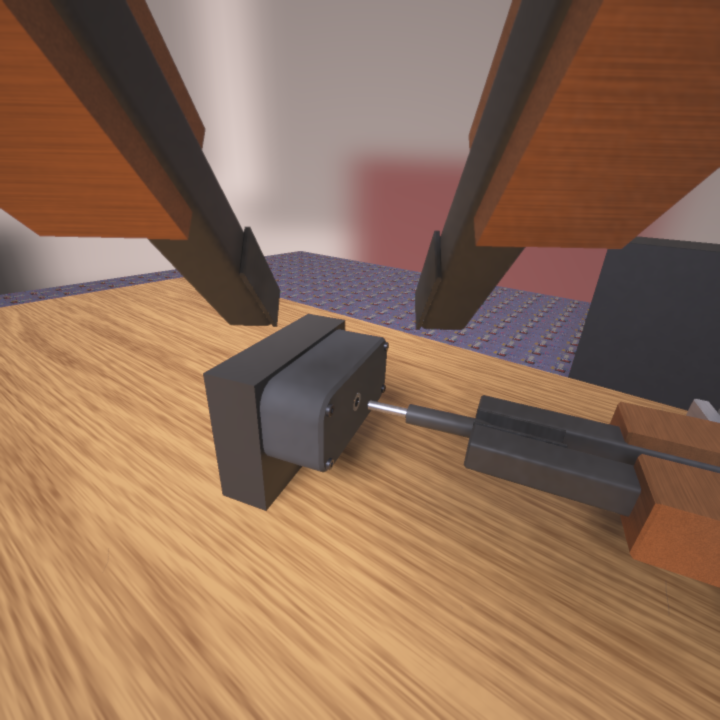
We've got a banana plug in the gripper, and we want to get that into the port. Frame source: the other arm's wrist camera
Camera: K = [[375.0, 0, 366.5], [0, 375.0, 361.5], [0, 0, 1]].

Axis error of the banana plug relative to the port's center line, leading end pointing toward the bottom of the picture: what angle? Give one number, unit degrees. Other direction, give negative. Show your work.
Leading end at (368, 404)
30 mm back along its center line: (436, 419)
If it were straight, that would be at (435, 420)
The difference has a component of 0.8 px toward the top of the picture
At about 2.42 px/mm, that's 0.8 / 2.42 = 0.3 mm
Its back end leans asin(0.3 / 30) = 1° that way, so its leading end points toward the bottom of the picture
=> 1

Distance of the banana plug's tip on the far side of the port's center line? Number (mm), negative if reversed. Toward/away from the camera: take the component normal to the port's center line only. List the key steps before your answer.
Leading end at (368, 404), port at (356, 401)
Gap along the axis ≈ 4.0 mm
Pushed straight in, it lands at (359, 402)
Its miss has a component of 3.1 px further from the camera
Scale that way ≈ 0.69 px/mm
Offset = 3.1 / 0.69 = 4.5 mm
=> 4.5

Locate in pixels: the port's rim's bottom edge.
(355, 406)

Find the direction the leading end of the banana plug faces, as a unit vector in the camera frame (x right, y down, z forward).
[-0.94, -0.18, 0.29]

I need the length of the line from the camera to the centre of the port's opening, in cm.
16.3 cm

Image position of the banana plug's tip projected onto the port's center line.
(365, 403)
